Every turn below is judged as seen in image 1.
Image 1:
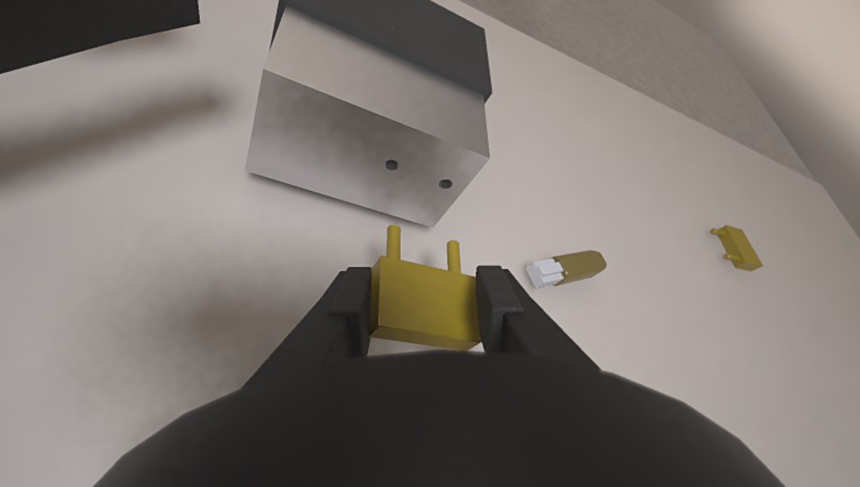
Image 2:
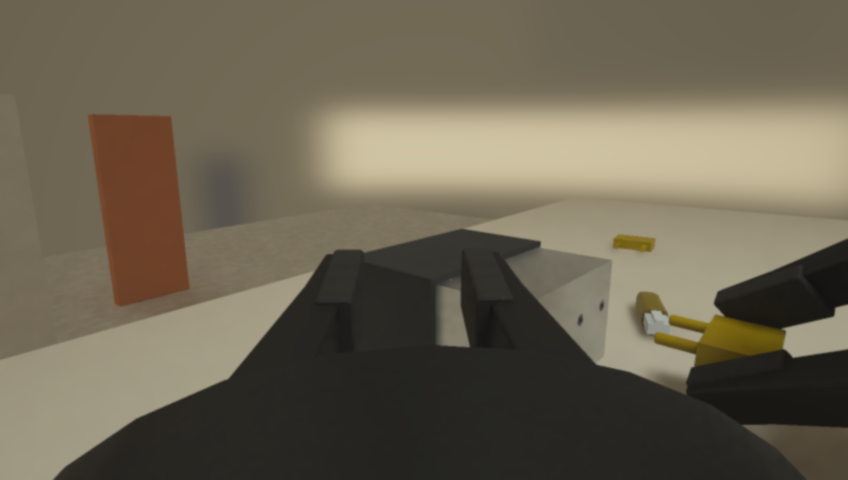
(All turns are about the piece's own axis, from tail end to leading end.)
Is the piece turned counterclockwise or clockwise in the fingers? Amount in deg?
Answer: Clockwise, 26°

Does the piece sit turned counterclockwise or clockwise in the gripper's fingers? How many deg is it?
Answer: Clockwise, 26°
